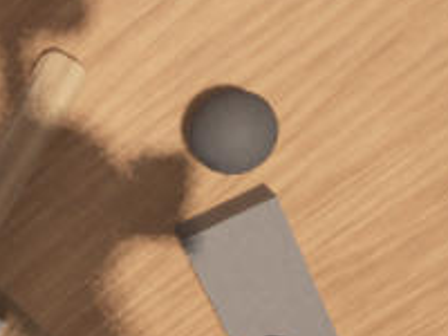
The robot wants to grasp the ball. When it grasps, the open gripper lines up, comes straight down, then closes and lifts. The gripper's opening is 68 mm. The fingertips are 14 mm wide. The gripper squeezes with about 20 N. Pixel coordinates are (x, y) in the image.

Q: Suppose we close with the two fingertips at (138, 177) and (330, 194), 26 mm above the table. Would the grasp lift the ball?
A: No.
